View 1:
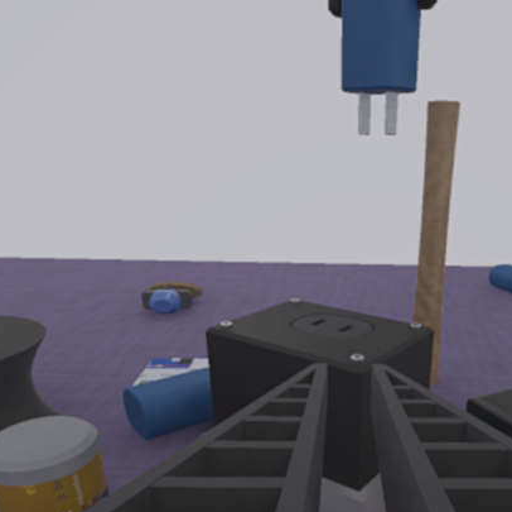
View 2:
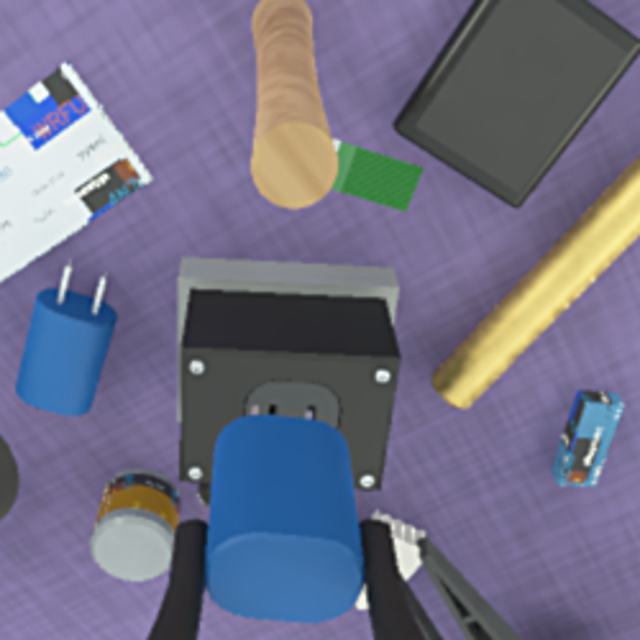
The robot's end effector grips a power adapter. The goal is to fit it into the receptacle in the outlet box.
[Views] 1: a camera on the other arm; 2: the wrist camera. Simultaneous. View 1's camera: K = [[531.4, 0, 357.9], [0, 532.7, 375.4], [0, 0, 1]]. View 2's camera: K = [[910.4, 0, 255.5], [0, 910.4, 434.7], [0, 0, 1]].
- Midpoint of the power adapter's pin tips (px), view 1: (376, 135)
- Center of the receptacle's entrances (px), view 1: (332, 325)
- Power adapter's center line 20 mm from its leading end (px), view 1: (378, 77)
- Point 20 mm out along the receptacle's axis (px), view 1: (332, 272)
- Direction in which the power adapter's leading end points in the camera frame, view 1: [-0.02, 0.92, 0.40]
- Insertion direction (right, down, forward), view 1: [-0.02, 0.92, 0.40]
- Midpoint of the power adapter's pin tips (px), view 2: (280, 418)
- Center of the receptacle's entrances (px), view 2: (292, 414)
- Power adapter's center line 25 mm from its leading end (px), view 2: (282, 481)
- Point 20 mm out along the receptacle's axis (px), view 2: (293, 449)
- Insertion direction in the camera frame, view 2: [0.01, -0.55, 0.83]
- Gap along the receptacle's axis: 66.8 mm
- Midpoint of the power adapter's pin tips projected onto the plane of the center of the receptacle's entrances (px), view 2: (277, 297)
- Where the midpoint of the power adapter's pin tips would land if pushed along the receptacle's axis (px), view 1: (371, 299)
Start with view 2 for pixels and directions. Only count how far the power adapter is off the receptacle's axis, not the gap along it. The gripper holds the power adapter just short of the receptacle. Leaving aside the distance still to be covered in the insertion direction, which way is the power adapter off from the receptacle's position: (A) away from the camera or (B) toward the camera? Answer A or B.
B
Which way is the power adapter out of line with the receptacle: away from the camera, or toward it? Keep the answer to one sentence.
It is out of line toward the camera.
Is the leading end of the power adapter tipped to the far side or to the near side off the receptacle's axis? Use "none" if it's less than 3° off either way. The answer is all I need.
none
